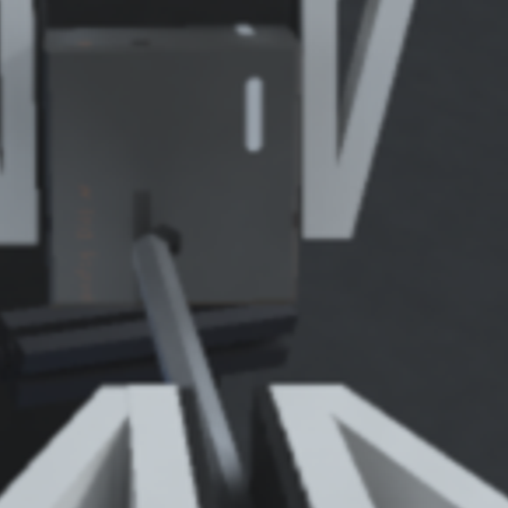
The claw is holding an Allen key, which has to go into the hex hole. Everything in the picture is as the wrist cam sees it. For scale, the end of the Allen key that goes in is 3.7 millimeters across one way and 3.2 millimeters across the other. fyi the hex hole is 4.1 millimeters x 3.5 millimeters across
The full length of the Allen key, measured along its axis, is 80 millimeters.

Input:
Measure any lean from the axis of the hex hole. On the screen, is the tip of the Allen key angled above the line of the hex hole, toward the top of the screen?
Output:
Yes
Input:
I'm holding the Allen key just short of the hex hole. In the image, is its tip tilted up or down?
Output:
Up
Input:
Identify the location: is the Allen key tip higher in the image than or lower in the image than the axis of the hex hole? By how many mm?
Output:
0.0 mm
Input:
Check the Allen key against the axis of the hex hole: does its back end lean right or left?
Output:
Right
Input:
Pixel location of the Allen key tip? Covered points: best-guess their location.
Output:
(149, 250)
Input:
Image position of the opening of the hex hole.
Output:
(163, 243)
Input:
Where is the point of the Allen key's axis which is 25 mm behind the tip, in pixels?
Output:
(171, 325)
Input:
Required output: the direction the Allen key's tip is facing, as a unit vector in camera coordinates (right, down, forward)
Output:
[-0.05, -0.35, 0.94]
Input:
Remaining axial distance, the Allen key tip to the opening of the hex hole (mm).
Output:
Can't tell exactly from nearly end-on: about 0 to 11 mm. A look from the side would settle it.
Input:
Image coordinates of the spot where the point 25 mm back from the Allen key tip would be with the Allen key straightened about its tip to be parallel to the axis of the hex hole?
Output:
(158, 314)
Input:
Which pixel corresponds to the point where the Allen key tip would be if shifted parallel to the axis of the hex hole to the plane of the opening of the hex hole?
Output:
(148, 242)
